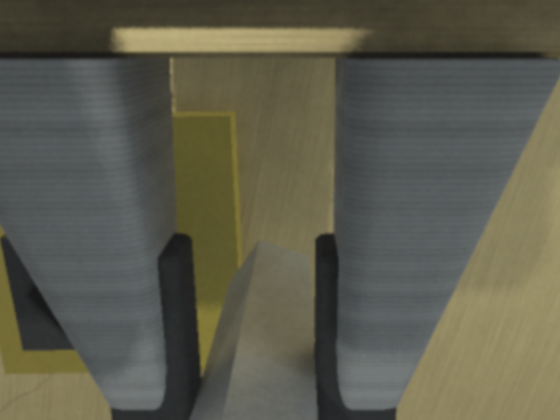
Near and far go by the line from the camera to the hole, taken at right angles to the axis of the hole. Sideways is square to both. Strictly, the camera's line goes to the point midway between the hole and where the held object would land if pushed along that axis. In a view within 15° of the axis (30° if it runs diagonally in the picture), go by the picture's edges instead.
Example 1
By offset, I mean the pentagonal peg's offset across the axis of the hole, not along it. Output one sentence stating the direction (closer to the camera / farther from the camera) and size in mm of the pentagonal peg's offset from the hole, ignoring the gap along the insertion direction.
The pentagonal peg is 27.5 mm closer to the camera.
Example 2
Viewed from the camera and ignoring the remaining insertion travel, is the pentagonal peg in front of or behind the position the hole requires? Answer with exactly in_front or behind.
in_front
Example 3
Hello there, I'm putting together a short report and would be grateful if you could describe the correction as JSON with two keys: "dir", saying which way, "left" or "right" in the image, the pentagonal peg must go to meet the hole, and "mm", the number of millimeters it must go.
{"dir": "left", "mm": 33.8}
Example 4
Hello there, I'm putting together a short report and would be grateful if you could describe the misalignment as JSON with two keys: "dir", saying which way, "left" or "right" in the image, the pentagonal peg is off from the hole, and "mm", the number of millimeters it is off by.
{"dir": "right", "mm": 33.8}
